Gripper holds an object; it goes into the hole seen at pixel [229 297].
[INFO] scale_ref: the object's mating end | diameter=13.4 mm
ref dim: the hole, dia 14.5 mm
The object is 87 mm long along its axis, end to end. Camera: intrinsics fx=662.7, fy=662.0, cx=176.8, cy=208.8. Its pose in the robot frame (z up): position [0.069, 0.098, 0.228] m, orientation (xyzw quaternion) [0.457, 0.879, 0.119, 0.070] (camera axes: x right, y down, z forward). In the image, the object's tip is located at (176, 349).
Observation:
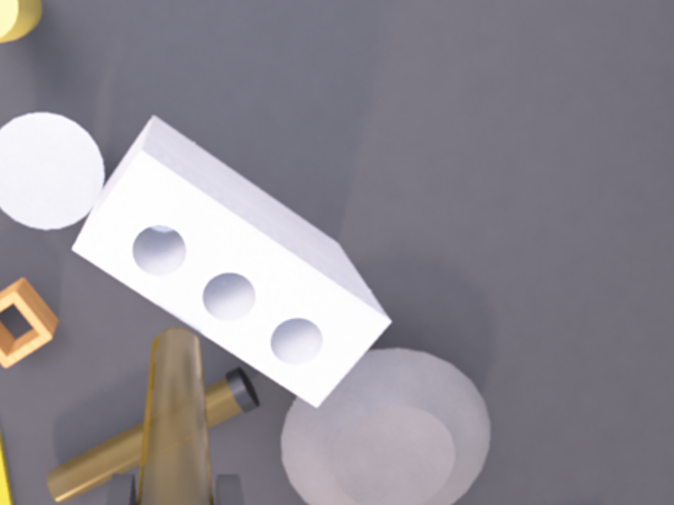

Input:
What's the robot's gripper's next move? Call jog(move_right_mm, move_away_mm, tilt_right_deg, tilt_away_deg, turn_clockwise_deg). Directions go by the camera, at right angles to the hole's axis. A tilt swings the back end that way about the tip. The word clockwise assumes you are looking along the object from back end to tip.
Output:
jog(14.7, -13.8, -1, 4, 0)
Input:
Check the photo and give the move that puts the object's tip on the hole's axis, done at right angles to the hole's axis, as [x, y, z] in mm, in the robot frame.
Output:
[-19.9, 3.0, 0.0]
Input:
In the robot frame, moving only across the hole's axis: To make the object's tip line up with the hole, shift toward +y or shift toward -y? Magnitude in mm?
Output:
3.0 mm +y
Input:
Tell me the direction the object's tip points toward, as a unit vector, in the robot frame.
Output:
[0.06, 0.02, -1.00]
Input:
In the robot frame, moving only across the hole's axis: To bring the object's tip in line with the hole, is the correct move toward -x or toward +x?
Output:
-x
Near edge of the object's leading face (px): (174, 328)
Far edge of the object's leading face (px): (177, 370)
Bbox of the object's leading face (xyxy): [153, 328, 198, 370]
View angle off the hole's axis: 24 deg
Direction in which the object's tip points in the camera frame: [0.00, -0.21, 0.98]
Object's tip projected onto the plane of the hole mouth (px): (176, 347)
